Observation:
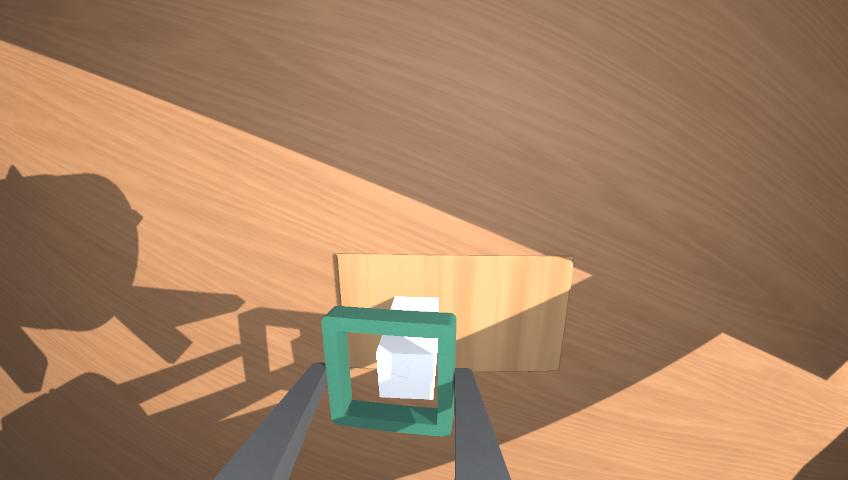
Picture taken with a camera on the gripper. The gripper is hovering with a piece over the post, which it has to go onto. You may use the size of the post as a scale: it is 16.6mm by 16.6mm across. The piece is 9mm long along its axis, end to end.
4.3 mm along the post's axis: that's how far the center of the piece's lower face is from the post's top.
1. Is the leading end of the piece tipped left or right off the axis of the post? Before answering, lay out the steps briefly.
Leading end at [394, 365]
10 mm back along its center line: [386, 383]
If it were straight, that would be at [389, 386]
The difference has a component of 3.6 px left
At about 3.8 px/mm, that's 3.6 / 3.8 = 0.9 mm
Its back end leans asin(0.9 / 10) = 5° that way, so its leading end points right
Final answer: Right
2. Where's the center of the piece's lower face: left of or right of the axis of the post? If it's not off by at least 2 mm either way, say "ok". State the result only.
Left
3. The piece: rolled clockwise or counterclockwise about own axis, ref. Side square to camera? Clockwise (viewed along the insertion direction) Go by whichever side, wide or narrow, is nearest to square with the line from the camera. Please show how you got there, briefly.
Across its leading end, its midline runs from [336, 359] to [455, 369]
Square to the camera, that would run from [339, 339] to [449, 389]
So it's rolled about 23° counterclockwise
Final answer: Counterclockwise
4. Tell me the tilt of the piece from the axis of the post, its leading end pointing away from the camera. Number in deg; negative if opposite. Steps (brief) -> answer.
If it were straight, the piece would be seen about 35° from end-on
It's seen about 31° from end-on
Its back end leans 35 - 31 = 4° towards the camera, so its leading end points away from the camera
Final answer: 4
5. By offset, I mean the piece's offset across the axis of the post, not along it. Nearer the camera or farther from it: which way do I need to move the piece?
Farther from it.
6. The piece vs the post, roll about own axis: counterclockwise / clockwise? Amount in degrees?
0 degrees
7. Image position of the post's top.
[405, 376]
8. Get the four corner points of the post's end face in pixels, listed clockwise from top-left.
[376, 352], [432, 354], [433, 399], [379, 397]
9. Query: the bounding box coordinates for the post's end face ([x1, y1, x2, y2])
[376, 352, 433, 399]
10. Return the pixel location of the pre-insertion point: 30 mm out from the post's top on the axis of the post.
[391, 445]
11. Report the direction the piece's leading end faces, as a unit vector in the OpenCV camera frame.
[0.14, -0.19, 0.97]
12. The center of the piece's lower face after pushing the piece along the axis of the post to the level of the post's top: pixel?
[396, 357]
